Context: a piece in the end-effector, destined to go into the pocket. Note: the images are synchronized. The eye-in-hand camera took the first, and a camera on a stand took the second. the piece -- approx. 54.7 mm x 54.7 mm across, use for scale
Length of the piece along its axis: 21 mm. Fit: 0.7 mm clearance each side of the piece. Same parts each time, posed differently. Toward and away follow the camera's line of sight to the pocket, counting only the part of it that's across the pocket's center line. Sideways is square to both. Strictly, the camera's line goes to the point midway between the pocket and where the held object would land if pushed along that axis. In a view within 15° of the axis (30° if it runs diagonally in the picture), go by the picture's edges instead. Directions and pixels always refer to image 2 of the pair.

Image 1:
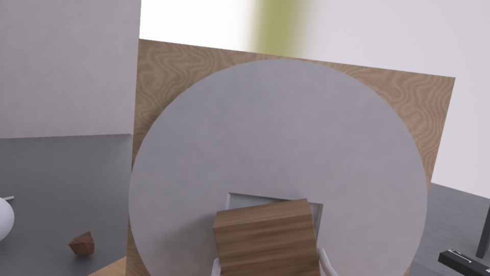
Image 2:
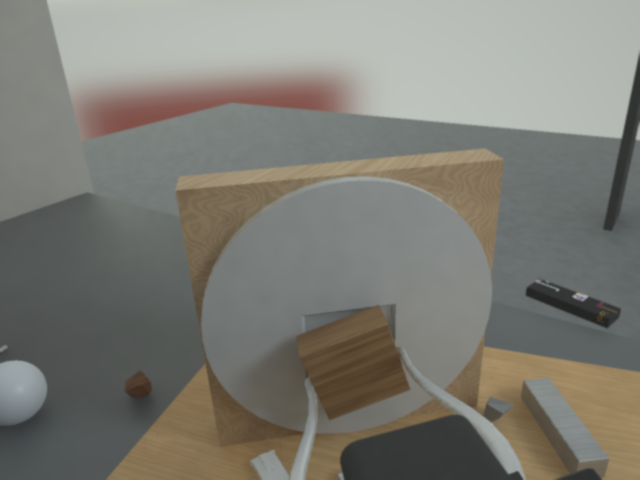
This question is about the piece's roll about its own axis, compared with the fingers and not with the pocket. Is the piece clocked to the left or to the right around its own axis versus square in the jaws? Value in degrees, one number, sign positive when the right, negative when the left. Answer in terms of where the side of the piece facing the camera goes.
-3.1
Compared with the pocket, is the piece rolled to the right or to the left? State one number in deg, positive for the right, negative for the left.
-16.5
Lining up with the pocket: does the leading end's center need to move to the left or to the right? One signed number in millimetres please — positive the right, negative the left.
0.6
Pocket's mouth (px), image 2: (350, 349)
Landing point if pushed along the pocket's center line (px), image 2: (349, 349)

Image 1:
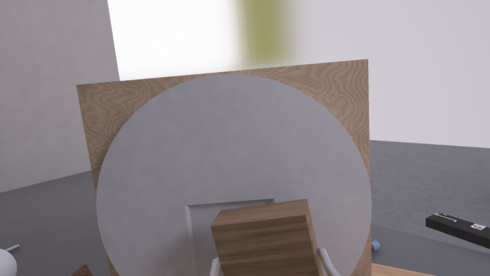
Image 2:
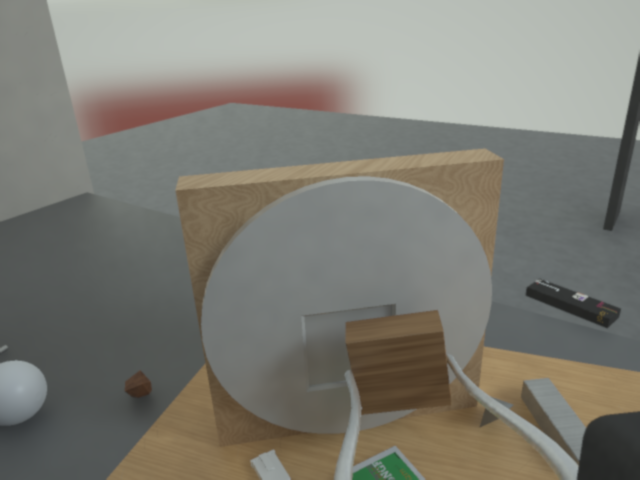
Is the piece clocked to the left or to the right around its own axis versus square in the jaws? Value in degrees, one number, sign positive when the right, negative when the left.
-7.0
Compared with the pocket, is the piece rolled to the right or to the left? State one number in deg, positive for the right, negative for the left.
-8.5
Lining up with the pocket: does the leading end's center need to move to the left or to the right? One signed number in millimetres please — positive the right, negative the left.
-26.5
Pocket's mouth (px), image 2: (350, 349)
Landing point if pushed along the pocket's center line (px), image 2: (388, 335)
